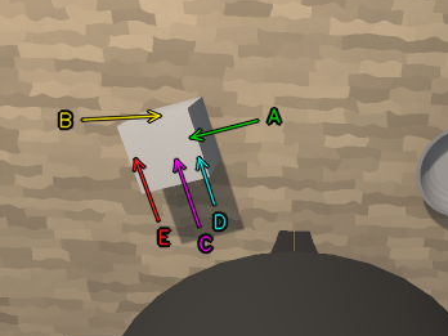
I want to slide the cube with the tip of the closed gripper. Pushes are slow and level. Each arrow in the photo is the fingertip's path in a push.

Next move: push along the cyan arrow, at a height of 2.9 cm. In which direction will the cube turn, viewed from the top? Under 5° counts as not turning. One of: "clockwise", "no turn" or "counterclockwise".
counterclockwise
